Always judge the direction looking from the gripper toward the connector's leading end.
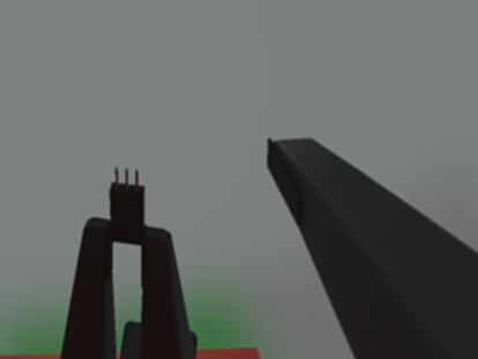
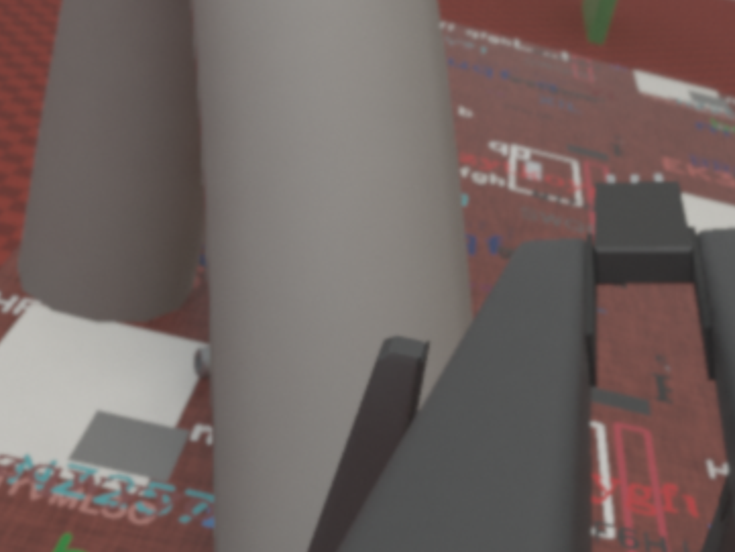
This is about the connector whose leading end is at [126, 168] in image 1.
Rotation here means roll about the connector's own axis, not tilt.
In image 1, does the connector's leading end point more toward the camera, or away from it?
Toward
